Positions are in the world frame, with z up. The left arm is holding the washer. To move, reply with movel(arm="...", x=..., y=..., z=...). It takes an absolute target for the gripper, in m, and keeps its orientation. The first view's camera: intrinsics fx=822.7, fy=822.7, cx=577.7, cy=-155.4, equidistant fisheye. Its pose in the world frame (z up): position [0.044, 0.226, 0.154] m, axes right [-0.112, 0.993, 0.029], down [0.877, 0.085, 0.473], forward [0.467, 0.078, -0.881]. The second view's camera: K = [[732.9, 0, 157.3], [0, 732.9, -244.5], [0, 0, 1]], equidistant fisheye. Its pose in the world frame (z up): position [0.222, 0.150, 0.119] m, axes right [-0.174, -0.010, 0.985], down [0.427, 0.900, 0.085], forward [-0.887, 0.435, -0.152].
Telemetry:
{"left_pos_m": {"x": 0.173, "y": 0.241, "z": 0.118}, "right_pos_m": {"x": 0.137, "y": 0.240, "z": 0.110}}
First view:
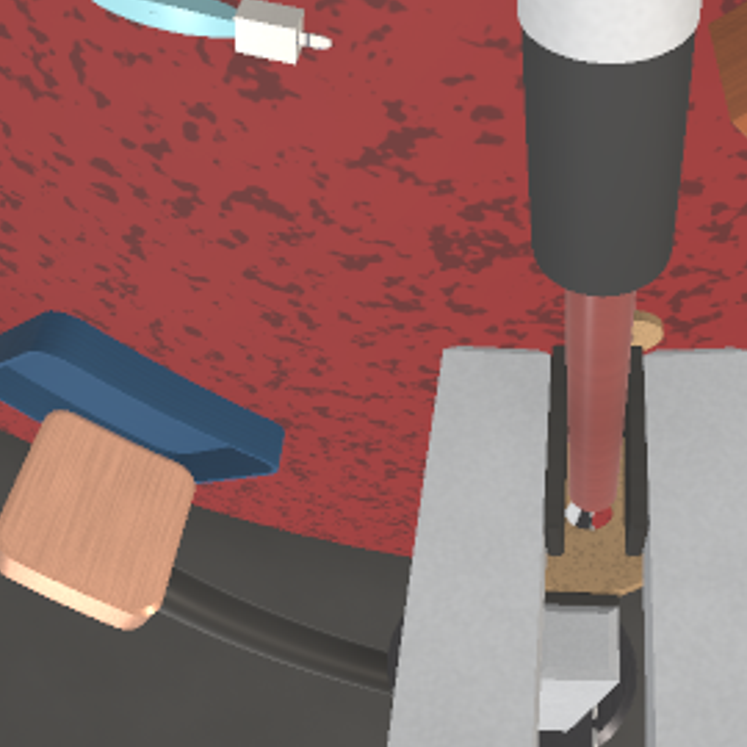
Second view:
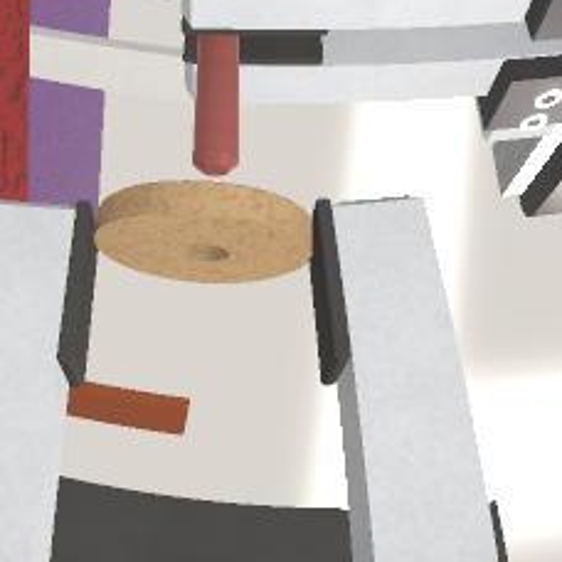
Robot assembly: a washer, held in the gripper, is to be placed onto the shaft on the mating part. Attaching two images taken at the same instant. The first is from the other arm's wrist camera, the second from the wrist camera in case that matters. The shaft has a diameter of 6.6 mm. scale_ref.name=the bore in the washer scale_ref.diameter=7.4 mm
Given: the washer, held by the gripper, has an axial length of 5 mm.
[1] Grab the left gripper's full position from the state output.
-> {"x": 0.173, "y": 0.241, "z": 0.118}
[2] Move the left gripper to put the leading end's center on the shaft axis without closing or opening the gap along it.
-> movel(arm="left", x=0.173, y=0.241, z=0.119)
